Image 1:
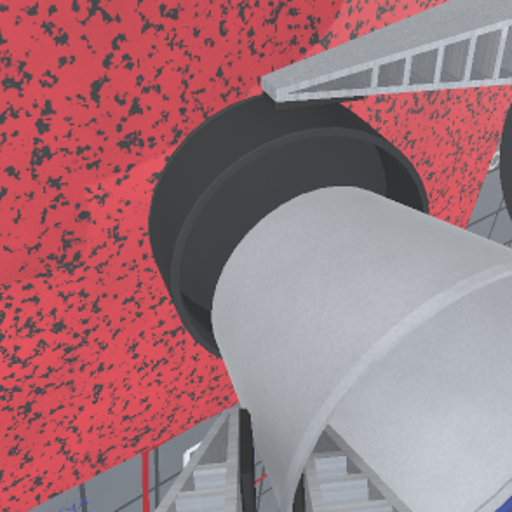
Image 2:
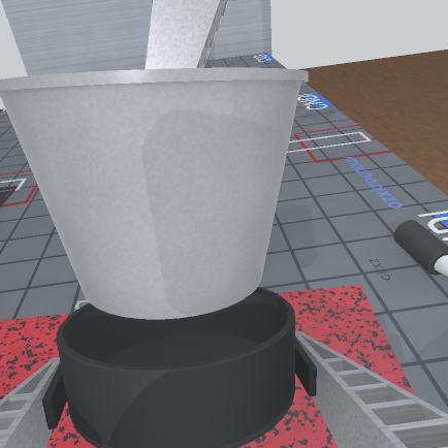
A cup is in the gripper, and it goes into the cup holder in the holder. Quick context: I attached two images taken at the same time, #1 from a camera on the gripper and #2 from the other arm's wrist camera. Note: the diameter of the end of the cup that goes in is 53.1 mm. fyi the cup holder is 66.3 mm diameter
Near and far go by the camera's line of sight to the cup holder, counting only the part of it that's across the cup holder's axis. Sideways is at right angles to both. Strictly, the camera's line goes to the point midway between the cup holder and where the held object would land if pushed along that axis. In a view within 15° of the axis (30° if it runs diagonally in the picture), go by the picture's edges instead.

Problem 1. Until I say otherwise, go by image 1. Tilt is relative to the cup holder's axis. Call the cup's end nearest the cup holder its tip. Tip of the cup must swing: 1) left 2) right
2
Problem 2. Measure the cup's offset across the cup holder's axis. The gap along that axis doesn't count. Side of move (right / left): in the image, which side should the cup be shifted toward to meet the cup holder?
Right
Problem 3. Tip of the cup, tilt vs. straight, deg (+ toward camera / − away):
4°
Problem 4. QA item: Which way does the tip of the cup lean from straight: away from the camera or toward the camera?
The tip leans 4° toward the camera.
